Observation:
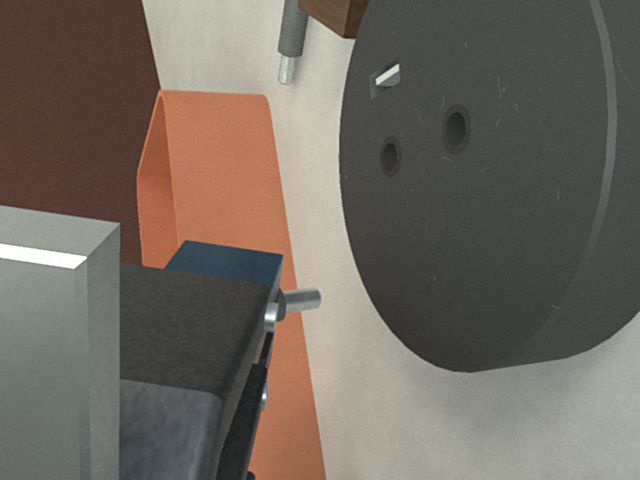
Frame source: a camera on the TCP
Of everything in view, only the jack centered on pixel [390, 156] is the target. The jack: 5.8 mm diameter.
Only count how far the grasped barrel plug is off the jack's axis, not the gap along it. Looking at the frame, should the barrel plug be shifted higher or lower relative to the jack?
Higher

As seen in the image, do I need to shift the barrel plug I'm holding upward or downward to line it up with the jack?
upward

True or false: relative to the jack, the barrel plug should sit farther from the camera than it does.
False

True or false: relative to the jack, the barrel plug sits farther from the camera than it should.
True

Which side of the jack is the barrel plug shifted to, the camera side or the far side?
The far side, 31.2 mm.

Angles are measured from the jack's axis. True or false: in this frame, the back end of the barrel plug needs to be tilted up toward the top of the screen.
True

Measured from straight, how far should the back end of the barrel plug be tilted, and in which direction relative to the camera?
6°, away from the camera

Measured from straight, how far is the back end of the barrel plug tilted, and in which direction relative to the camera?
6°, toward the camera

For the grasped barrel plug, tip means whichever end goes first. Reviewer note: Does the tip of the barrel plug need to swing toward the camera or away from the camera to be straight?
The tip needs to swing 6° toward the camera.
